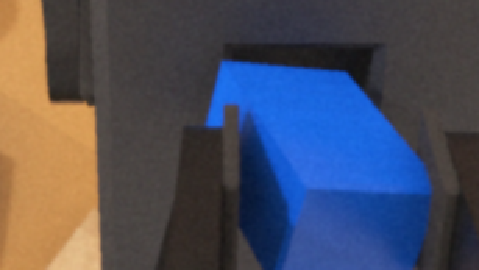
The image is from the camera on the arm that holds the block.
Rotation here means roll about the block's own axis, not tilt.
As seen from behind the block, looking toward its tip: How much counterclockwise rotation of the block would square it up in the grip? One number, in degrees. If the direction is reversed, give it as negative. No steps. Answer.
12
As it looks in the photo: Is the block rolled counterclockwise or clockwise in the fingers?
clockwise
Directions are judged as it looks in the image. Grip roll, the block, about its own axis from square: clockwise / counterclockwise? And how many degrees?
clockwise, 12°
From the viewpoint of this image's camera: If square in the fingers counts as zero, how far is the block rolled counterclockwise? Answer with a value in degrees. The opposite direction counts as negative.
-12
